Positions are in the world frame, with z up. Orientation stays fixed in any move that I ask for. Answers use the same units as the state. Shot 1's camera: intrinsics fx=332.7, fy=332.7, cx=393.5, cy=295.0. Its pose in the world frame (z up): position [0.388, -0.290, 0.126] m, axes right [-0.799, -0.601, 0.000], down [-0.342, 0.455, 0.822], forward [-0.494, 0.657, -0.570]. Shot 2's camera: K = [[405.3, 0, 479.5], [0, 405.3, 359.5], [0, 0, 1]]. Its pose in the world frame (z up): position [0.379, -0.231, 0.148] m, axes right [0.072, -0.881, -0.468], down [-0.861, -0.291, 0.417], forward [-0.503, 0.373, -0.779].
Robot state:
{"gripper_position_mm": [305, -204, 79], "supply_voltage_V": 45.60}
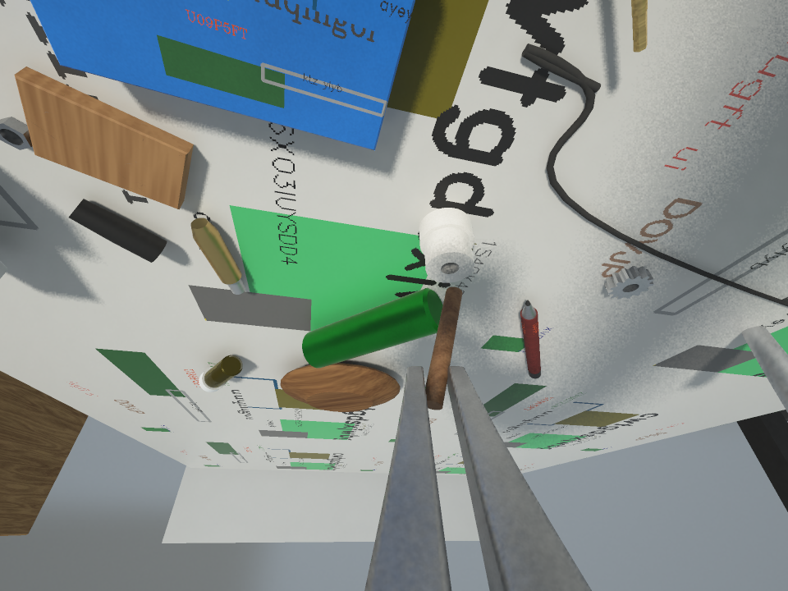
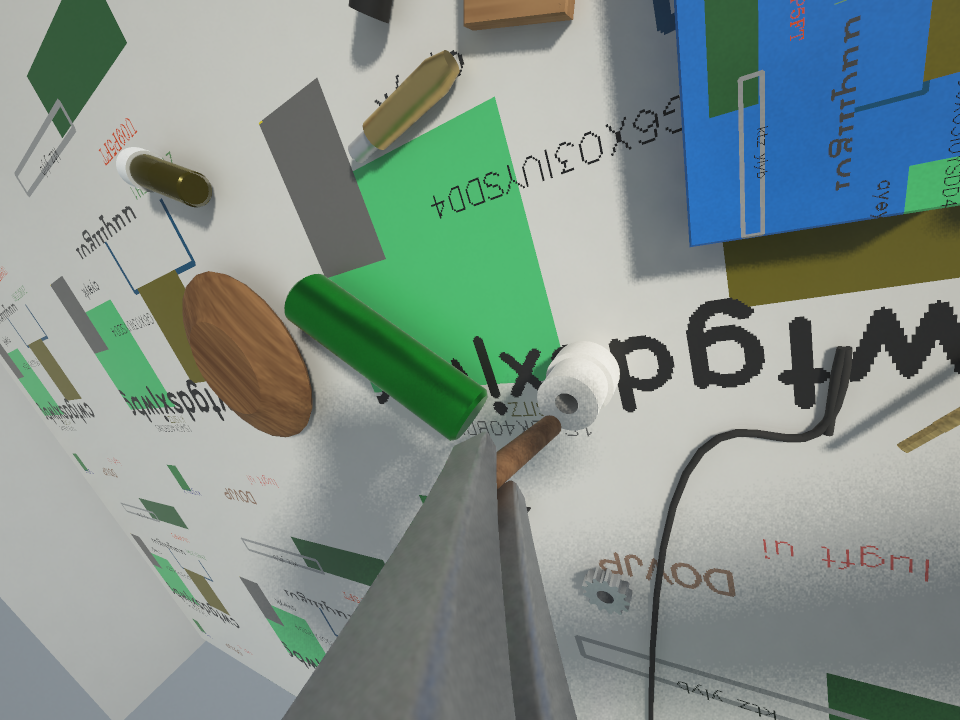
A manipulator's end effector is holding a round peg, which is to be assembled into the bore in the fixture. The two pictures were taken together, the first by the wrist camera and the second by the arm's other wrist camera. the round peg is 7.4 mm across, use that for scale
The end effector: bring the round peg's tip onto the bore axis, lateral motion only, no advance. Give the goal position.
[307, -205, 79]

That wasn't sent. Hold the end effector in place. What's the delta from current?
[0, 0, 0]

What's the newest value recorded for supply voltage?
45.60 V
